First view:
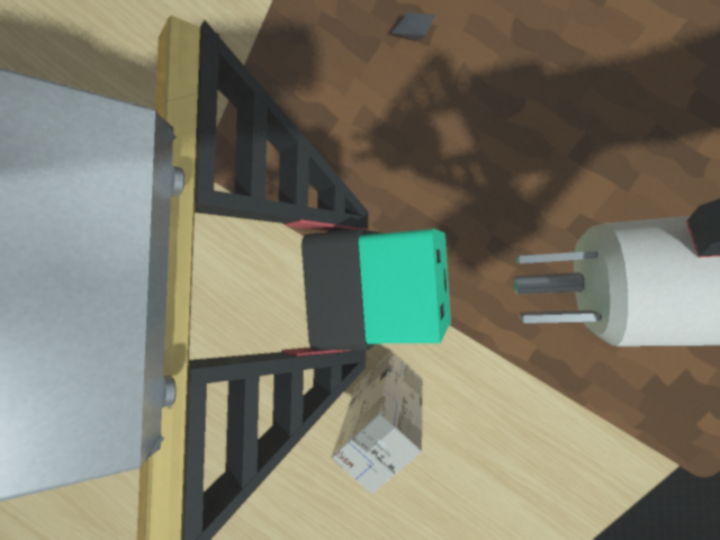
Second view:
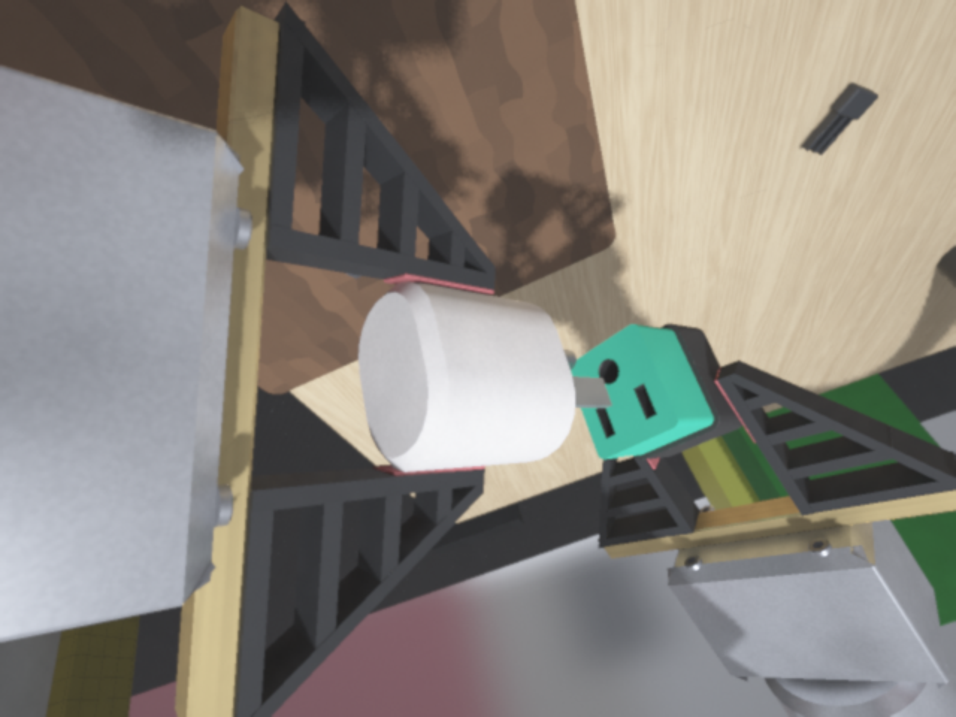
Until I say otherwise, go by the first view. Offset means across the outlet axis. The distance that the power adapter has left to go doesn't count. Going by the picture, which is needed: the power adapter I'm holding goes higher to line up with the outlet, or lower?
higher
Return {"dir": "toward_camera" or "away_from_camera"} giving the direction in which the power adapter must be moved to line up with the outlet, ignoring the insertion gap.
{"dir": "toward_camera"}
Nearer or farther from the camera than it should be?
farther
